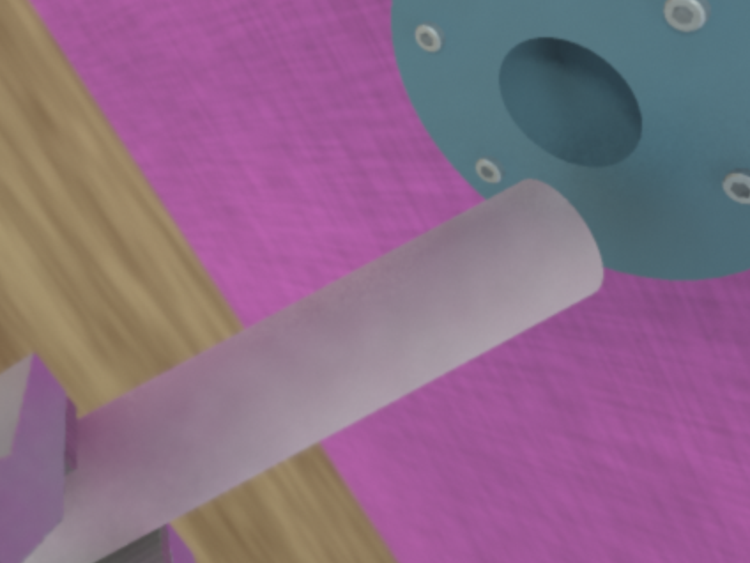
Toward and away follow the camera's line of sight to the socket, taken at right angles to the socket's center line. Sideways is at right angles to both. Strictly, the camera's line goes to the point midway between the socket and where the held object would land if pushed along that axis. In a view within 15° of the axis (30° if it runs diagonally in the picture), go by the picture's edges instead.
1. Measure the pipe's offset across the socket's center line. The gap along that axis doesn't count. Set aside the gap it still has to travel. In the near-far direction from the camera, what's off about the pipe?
It's too far from the camera.
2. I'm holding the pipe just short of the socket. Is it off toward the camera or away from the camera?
It's off away from the camera.
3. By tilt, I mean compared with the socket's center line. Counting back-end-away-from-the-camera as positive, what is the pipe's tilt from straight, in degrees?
9.1 degrees
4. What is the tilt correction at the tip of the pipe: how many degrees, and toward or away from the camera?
9.1° away from the camera
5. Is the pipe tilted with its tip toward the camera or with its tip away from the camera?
It's tilted 9.1° with its tip toward the camera.
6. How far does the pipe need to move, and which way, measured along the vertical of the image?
11.6 mm toward the top
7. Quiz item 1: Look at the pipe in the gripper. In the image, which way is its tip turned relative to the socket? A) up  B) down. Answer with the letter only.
B
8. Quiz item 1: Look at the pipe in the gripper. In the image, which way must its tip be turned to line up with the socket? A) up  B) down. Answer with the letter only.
A
